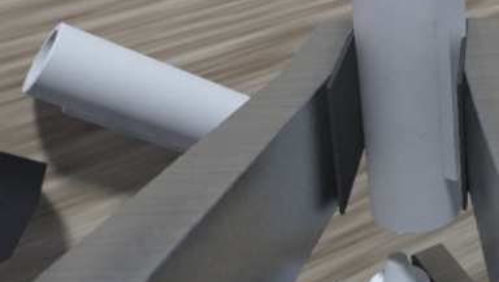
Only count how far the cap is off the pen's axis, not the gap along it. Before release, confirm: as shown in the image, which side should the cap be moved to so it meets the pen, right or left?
Left
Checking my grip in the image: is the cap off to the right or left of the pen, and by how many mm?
Right, 4.8 mm
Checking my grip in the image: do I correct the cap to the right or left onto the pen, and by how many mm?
Left, 4.8 mm
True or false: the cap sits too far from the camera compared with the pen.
True
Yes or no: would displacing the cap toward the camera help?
Yes
